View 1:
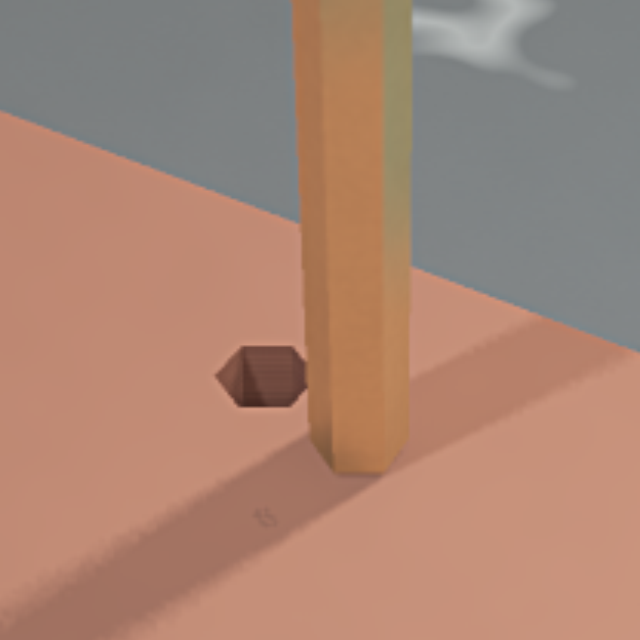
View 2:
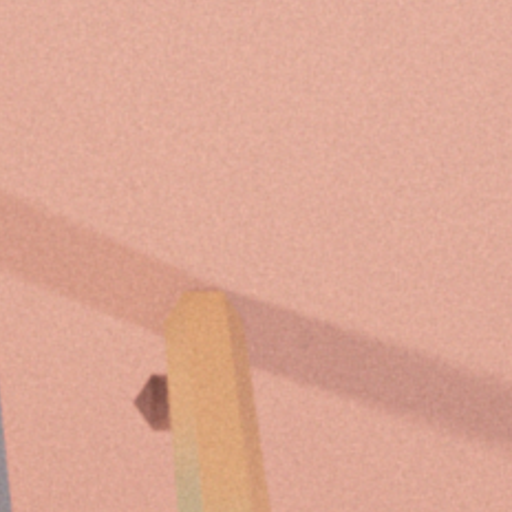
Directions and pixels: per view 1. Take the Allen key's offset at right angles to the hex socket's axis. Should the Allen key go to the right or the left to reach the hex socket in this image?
The left

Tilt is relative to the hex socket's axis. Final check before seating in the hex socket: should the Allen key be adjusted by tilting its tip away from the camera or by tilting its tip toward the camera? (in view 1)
It should be adjusted by tilting its tip 7° toward the camera.

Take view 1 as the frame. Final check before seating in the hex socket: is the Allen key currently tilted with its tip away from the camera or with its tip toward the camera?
It is tilted with its tip 7° away from the camera.

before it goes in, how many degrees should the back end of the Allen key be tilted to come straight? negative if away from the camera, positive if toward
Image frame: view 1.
-7°

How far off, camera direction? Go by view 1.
6.8 mm too close to the camera.

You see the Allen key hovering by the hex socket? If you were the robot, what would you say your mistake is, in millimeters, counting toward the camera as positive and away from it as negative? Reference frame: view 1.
+6.8 mm
